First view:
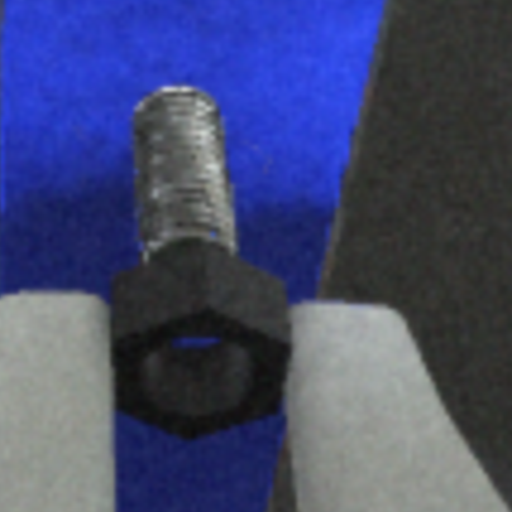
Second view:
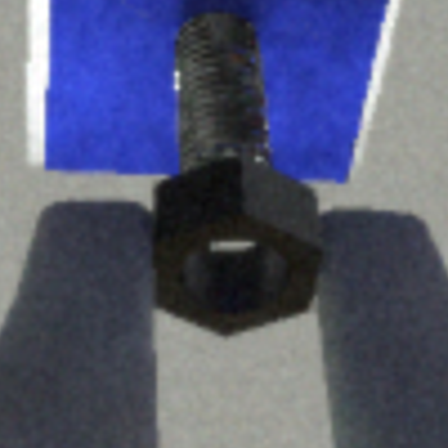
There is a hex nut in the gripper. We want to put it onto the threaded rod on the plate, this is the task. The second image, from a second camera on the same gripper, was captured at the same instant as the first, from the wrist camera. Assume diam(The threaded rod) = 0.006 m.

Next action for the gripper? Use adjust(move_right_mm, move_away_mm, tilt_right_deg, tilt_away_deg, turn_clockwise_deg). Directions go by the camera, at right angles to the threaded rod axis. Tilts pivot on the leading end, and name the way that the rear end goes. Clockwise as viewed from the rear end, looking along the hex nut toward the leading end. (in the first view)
adjust(0.0, -0.1, 0, 0, 0)
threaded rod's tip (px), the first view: (189, 270)
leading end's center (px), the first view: (192, 307)
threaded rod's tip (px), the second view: (226, 182)
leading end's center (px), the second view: (229, 213)
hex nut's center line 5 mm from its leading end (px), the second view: (234, 277)
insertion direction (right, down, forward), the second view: [0.02, -0.67, 0.74]
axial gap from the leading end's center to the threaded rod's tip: 2.8 mm
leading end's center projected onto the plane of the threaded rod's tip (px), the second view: (227, 180)
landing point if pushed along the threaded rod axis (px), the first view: (189, 272)
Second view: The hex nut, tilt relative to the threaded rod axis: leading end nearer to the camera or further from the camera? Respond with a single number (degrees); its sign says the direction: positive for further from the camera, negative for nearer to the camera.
0
